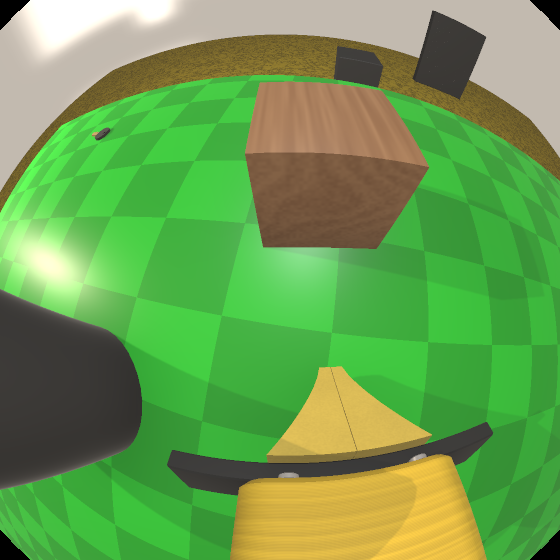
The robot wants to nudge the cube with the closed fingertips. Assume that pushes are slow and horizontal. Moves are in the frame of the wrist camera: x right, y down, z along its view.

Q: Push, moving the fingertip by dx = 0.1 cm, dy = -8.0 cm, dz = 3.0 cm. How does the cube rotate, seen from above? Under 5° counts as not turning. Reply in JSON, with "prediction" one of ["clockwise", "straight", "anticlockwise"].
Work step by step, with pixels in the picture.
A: The push goes from (329, 372) to (319, 204).
In the picture, it goes mostly up.
The center of mass is at (324, 163). Projected to the push's height, it's at (319, 195).
The push's line passes through the center of mass.
Pushing up, through the center of mass, slides it with almost no turn.
Answer: {"prediction": "straight"}

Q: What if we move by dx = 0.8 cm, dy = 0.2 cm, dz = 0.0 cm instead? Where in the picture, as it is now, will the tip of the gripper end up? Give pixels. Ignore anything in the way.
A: (347, 375)
